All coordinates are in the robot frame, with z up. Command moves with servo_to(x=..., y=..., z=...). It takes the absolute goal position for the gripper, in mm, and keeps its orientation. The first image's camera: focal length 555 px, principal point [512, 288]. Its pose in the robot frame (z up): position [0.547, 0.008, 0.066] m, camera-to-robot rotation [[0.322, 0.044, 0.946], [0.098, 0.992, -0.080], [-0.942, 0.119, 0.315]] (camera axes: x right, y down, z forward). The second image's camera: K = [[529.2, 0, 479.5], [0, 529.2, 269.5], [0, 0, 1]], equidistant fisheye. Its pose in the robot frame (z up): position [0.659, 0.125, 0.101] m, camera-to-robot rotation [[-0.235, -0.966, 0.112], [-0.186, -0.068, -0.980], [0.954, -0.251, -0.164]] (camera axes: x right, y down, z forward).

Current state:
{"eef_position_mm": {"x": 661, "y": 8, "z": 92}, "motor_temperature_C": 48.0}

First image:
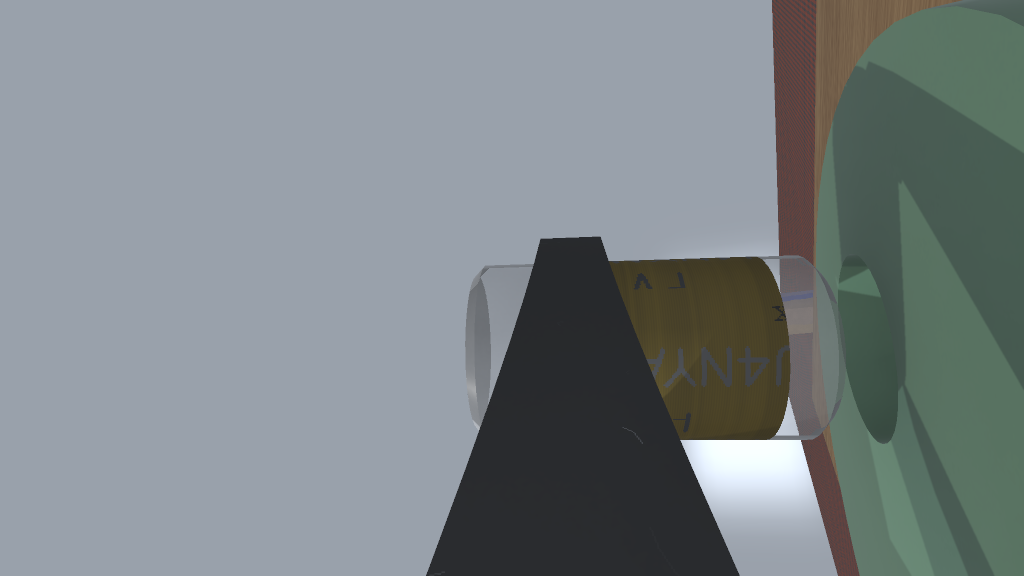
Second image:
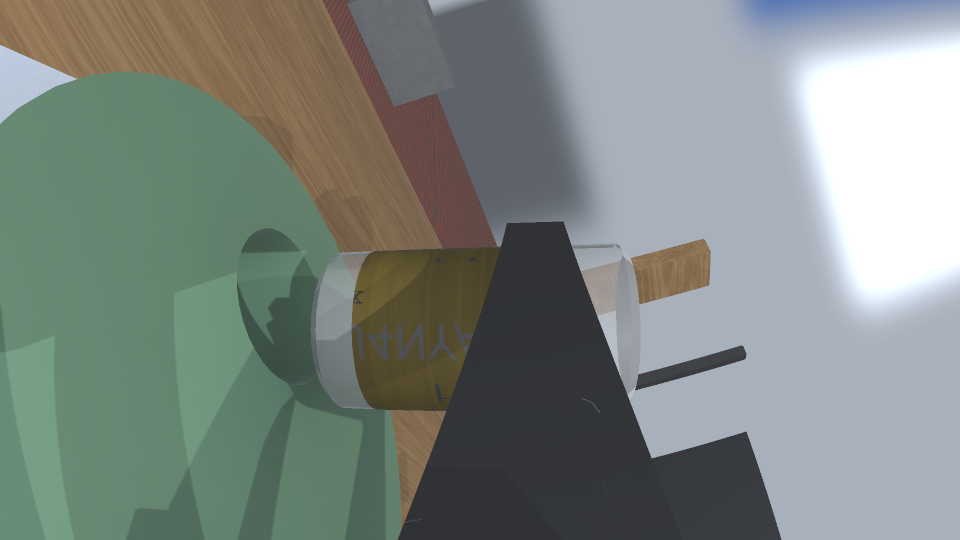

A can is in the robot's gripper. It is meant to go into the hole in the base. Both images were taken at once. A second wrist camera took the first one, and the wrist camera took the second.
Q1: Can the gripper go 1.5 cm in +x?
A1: servo_to(x=676, y=8, z=92)
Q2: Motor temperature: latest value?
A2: 48.0 C
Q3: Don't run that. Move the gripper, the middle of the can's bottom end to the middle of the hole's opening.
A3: servo_to(x=669, y=10, z=81)
